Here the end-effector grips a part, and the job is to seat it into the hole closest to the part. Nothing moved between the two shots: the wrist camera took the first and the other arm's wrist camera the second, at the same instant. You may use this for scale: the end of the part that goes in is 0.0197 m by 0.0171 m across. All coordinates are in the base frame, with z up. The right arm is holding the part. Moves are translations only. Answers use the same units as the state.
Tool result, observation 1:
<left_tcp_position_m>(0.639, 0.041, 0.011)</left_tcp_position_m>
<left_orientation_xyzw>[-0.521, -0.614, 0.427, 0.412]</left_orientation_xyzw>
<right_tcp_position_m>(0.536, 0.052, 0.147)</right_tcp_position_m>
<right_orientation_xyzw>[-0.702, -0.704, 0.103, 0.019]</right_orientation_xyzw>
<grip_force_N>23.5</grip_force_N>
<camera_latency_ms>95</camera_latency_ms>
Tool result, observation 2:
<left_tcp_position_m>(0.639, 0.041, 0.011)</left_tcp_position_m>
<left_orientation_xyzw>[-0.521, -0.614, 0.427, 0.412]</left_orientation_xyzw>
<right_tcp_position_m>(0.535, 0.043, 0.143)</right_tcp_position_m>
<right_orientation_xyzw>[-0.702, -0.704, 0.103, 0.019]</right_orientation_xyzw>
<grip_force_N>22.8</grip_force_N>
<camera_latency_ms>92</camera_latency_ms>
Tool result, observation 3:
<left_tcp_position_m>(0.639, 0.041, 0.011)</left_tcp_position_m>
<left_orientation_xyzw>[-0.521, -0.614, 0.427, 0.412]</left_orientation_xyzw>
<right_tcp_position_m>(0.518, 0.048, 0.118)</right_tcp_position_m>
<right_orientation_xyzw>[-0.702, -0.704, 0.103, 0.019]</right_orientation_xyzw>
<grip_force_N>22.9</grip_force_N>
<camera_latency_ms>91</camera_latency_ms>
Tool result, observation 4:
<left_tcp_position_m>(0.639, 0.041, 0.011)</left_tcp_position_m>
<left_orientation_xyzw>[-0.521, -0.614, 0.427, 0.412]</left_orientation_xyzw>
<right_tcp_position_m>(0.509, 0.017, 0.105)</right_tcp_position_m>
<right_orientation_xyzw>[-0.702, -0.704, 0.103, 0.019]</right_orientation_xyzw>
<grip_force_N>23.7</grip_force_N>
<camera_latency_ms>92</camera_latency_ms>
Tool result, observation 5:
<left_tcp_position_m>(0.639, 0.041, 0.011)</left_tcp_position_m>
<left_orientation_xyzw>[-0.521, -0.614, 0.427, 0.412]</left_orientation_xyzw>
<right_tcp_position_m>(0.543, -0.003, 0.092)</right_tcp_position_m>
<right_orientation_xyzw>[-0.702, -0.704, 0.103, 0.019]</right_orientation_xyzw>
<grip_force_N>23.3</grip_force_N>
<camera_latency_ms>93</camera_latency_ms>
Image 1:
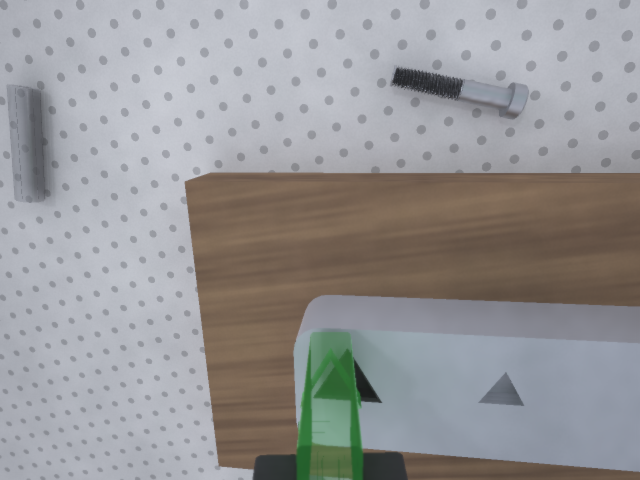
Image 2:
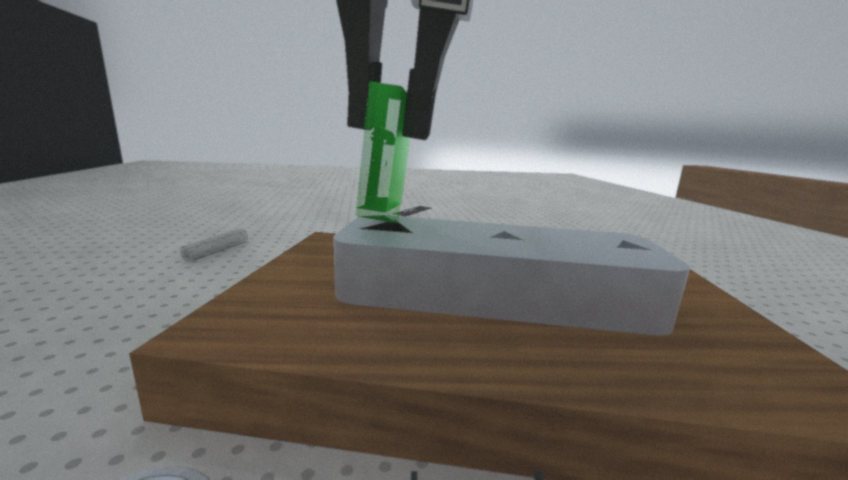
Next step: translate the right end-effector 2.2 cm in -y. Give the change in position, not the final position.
(0.000, -0.022, 0.000)
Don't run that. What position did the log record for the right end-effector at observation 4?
(0.509, 0.017, 0.105)
